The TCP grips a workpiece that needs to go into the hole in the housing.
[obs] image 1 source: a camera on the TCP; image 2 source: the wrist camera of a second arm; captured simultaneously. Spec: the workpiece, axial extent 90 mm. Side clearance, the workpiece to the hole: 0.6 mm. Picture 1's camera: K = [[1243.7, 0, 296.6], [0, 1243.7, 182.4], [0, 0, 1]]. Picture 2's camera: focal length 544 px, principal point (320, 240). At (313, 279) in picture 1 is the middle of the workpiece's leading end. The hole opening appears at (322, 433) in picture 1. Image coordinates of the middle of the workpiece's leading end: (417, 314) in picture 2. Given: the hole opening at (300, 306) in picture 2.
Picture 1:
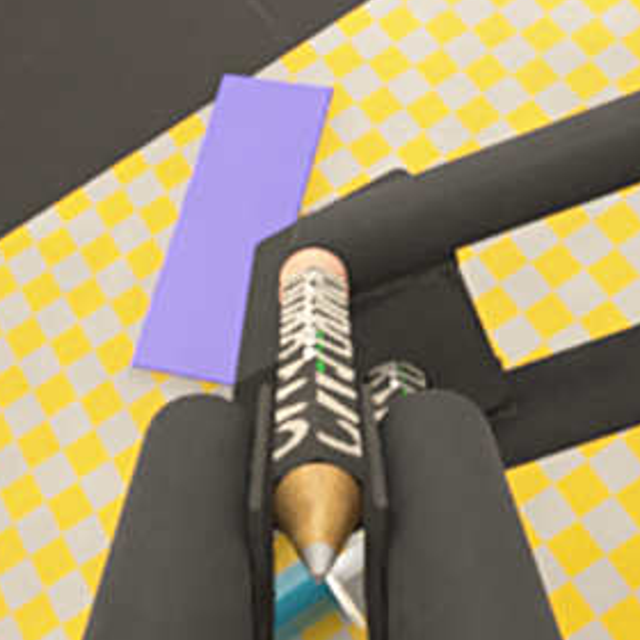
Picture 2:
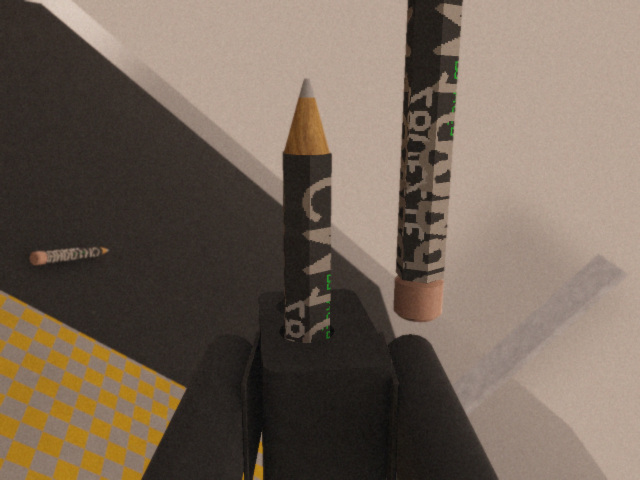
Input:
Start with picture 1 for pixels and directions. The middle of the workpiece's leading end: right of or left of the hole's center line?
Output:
left
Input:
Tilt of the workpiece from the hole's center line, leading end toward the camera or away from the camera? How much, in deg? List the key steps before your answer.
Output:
Leading end at (313, 279)
50 mm back along its center line: (315, 401)
If it were straight, that would be at (315, 401)
The difference has a component of 0.0 px away from the camera
At about 7.78 px/mm, that's 0.0 / 7.78 = 0.0 mm
Its rear end leans asin(0.0 / 50) = 0° that way
=> 0°
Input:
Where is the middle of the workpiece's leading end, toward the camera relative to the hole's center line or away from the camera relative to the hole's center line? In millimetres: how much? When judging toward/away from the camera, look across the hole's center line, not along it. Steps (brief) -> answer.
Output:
Picture 1: leading end at (313, 279), hole at (322, 433)
Picture 2: leading end at (417, 314), hole at (300, 306)
Let g be the gap along the axis, d the offset away from picture 1's camera, and s the offset to the right in picture 1
s ≈ -0.8 mm
In picture 1 it looks -24.1 mm out along the axis: 0.41 g + 0.91 d = -24.1
In picture 2 it looks -2.0 mm out along the axis: 0.93 g + 0.14 d - 0.35 s = -2.0
Solving: g = 1.6 mm, d = -27.2 mm
=> 27.2 mm toward
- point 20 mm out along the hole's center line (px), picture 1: (324, 488)
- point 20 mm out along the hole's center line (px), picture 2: (300, 223)
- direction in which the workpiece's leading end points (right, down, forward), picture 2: [-0.01, 0.97, 0.26]
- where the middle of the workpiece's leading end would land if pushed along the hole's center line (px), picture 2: (416, 321)
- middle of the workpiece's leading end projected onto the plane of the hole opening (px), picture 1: (313, 276)
